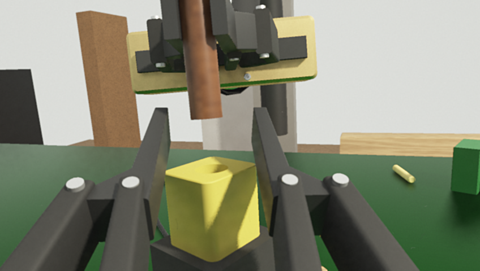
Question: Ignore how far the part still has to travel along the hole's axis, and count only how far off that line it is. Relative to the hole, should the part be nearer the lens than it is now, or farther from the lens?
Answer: Farther
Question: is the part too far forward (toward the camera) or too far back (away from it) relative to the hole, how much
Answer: too far forward, 2.3 mm
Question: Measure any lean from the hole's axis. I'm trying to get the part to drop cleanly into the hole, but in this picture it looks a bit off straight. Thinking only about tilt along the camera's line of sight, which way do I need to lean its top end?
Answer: Toward the camera
